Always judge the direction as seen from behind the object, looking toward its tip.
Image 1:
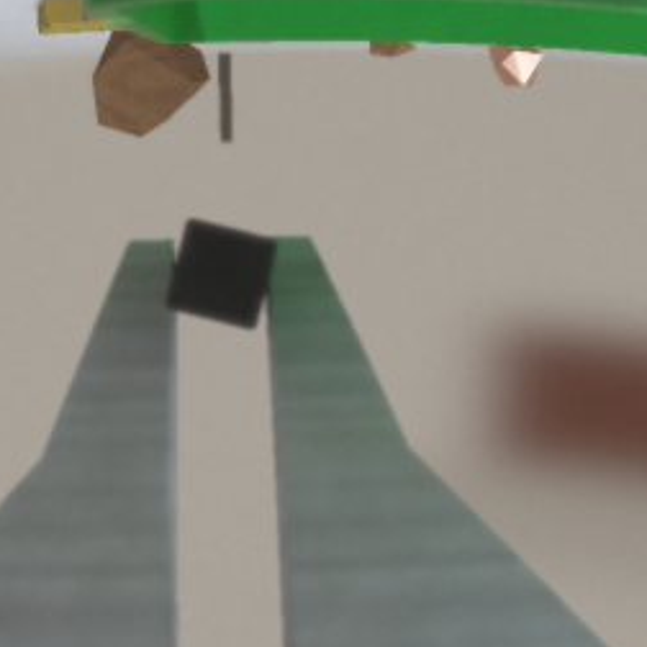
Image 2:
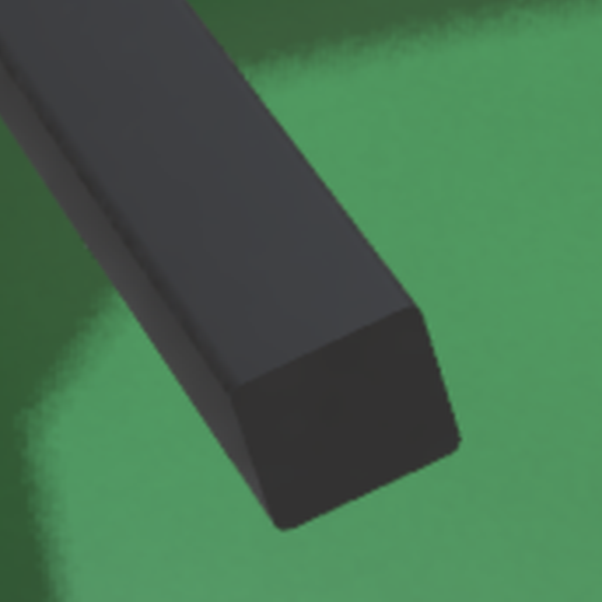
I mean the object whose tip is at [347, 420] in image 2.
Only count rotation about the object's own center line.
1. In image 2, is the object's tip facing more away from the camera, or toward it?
Toward
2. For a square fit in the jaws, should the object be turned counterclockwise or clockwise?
Counterclockwise
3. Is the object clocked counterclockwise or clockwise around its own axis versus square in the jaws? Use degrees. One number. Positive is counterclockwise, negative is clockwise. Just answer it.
-16
